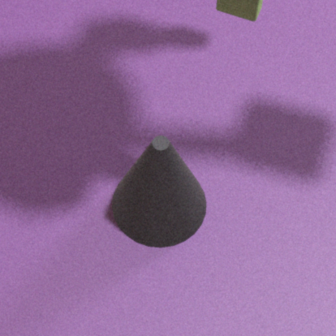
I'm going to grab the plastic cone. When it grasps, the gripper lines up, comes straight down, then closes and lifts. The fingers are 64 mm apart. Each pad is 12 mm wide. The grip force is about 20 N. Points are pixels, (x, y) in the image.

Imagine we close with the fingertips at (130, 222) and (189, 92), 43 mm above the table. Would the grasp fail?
No.
